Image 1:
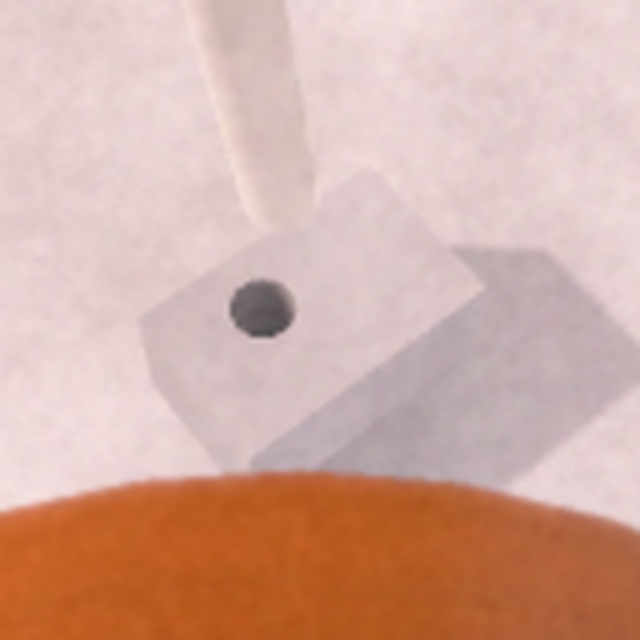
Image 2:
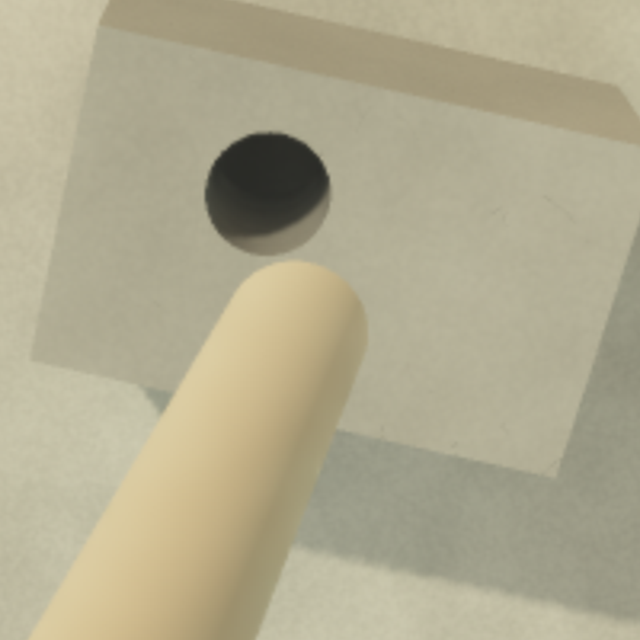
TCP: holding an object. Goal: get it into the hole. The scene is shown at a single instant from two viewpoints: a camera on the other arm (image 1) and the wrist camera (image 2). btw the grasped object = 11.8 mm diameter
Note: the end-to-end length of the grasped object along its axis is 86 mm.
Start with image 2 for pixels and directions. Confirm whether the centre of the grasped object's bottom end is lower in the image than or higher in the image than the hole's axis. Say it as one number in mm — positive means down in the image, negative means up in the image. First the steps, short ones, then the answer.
Tip at [296, 331], hole at [267, 194]
Gap along the axis ≈ 36.9 mm
Pushed straight in, it lands at [295, 215]
Its miss has a component of 20.1 px down in the image
Scale that way ≈ 10.18 px/mm
Offset = 20.1 / 10.18 = 2.0 mm
Answer: 2.0
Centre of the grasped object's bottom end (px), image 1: [280, 199]
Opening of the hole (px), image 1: [263, 308]
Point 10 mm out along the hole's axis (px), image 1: [262, 282]
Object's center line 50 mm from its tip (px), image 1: [240, 28]
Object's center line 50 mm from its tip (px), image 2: [174, 582]
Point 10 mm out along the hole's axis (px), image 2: [266, 221]
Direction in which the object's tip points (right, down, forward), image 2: [0.24, -0.42, 0.87]
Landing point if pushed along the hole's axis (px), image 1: [281, 304]
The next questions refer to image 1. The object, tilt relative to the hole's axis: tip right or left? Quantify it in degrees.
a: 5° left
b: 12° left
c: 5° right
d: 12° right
c
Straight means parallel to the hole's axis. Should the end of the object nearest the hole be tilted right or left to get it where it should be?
left
